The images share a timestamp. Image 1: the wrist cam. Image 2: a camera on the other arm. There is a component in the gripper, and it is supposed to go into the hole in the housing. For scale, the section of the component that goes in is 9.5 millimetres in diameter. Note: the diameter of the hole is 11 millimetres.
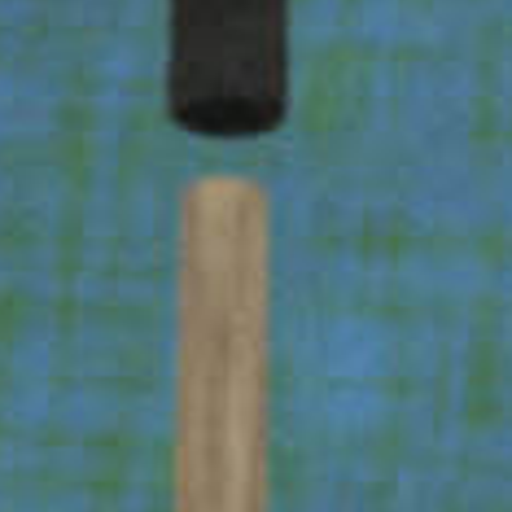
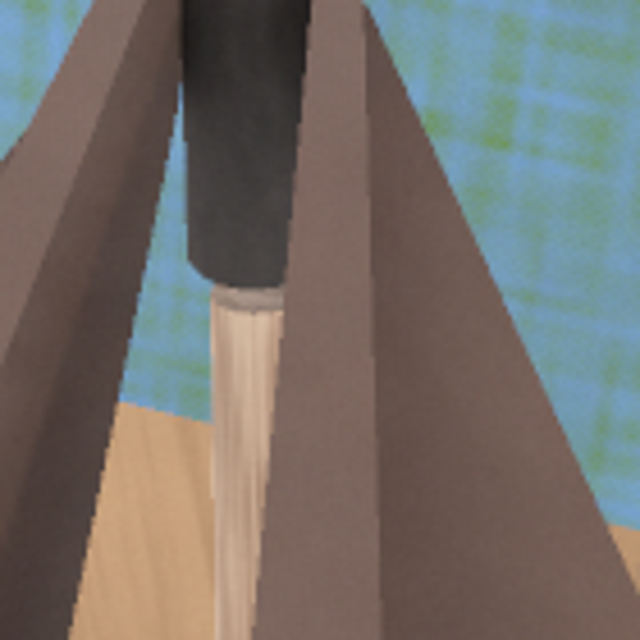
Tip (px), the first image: (224, 197)
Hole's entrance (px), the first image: (227, 117)
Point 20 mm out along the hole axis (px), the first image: (224, 289)
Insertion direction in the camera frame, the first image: [0.00, -0.96, 0.29]
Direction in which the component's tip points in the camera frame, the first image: [-0.01, -0.92, 0.39]
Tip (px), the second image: (256, 291)
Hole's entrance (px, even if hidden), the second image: (255, 252)
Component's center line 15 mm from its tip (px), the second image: (258, 429)
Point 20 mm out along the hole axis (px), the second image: (259, 429)
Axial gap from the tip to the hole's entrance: 7.5 mm
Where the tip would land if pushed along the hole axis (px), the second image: (255, 225)
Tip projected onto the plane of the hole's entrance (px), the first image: (225, 134)
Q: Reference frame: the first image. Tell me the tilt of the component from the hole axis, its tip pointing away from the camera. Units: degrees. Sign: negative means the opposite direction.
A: +7
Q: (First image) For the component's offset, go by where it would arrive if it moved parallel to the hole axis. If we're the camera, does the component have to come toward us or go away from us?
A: toward us
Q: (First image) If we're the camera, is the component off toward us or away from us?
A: away from us
